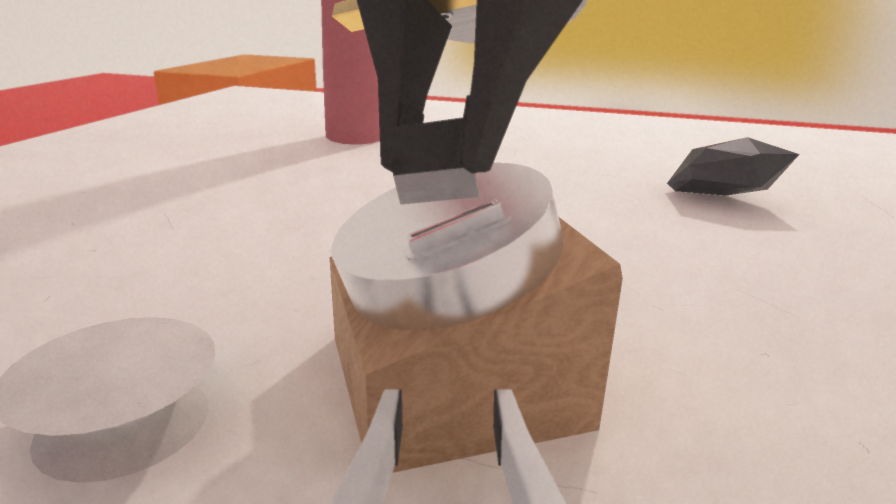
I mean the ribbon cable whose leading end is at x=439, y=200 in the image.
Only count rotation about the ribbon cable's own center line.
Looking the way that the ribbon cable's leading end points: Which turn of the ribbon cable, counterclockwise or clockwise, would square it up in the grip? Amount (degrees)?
clockwise, 17.5°
